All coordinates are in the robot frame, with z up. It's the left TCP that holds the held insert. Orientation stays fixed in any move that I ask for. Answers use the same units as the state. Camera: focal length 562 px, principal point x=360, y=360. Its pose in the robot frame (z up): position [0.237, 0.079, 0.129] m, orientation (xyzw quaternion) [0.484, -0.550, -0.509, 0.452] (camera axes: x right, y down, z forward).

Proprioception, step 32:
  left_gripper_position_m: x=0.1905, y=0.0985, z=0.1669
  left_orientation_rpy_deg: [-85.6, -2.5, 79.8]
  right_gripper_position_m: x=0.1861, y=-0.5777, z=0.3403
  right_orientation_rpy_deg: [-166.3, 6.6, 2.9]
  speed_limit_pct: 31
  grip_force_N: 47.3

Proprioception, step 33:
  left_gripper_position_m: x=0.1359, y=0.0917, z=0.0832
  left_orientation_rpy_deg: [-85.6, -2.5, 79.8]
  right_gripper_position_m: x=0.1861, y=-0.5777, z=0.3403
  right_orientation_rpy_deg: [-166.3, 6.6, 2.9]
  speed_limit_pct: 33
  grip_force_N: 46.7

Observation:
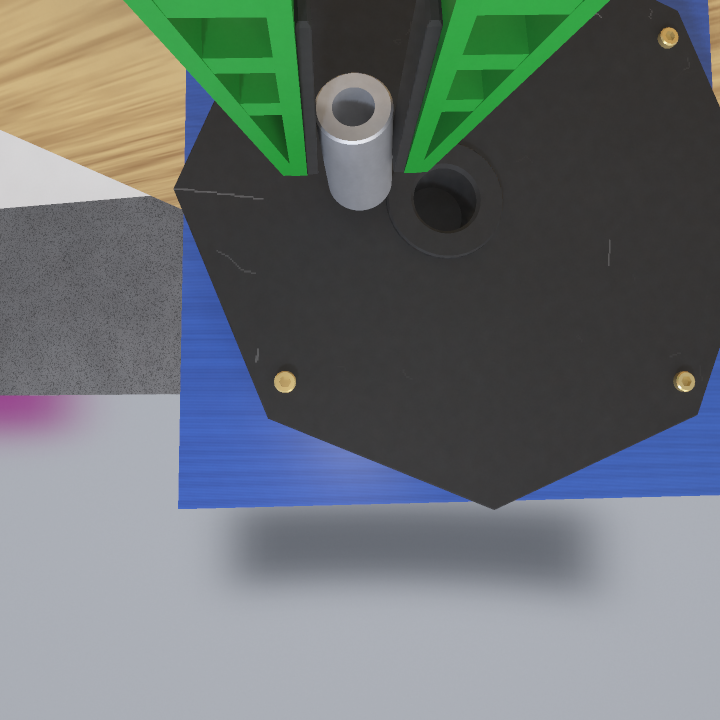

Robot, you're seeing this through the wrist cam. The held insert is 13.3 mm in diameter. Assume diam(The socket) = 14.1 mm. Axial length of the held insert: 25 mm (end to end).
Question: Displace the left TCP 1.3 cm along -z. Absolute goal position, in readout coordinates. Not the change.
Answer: x=0.1359, y=0.0917, z=0.0702

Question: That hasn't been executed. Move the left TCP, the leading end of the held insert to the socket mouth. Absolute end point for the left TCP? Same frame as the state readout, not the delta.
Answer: x=0.1291, y=0.0737, z=0.0854
